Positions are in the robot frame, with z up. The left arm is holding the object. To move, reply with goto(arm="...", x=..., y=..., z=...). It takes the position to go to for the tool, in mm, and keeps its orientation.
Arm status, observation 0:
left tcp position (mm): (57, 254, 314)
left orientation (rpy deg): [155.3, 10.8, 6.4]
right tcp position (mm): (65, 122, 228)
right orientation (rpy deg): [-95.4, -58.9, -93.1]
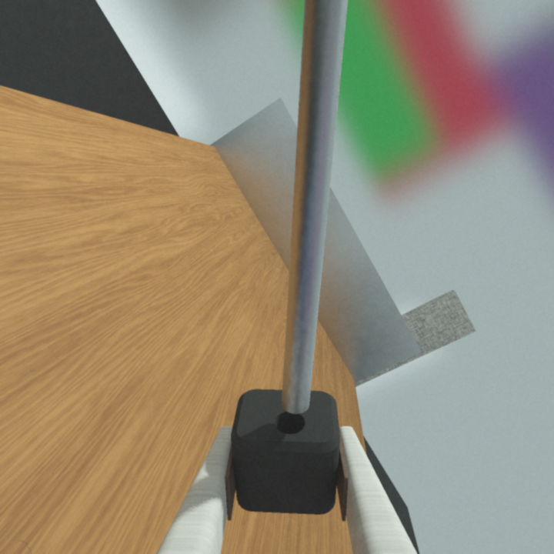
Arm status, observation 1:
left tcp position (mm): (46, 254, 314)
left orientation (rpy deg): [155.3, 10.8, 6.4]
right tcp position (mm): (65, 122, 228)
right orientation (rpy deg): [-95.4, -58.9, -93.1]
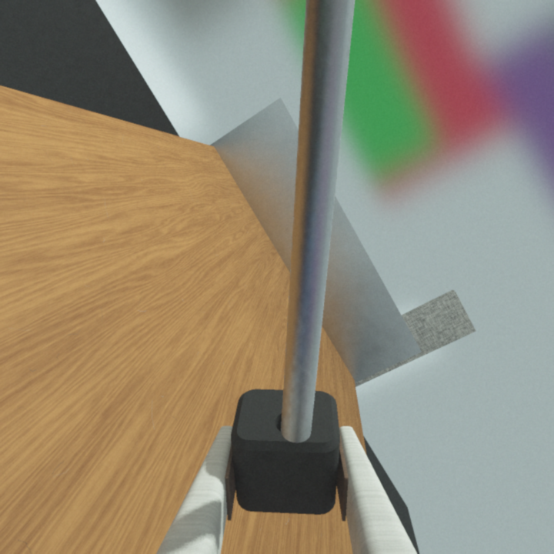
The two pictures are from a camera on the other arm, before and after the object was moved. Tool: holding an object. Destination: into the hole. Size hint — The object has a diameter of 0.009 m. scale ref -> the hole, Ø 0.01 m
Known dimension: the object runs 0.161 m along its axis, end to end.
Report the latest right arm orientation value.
[-95.4, -58.9, -93.1]

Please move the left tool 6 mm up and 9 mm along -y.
goto(arm="left", x=46, y=245, z=320)
